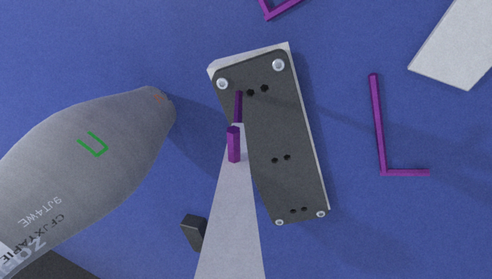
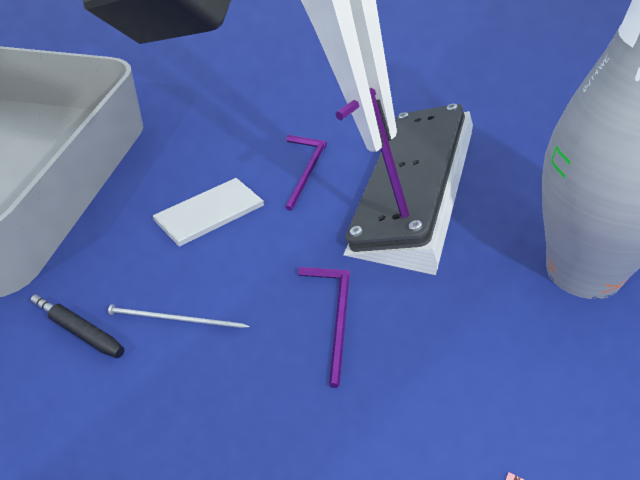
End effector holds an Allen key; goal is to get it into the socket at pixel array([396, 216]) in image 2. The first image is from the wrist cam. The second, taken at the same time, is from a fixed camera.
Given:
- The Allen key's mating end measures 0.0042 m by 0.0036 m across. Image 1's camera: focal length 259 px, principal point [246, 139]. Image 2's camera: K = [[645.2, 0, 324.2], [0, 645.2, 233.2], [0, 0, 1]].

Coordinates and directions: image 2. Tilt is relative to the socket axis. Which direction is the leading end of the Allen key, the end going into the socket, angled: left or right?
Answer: left

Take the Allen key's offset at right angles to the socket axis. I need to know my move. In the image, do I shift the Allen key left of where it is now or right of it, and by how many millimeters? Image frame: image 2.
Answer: Left of it, 3.9 mm

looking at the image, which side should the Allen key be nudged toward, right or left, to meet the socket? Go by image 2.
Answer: left

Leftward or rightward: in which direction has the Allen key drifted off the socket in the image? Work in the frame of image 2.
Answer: Rightward

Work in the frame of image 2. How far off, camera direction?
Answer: 4.1 mm too close to the camera.

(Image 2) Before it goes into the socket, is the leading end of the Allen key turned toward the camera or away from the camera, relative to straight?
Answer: toward

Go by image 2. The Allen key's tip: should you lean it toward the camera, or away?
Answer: away
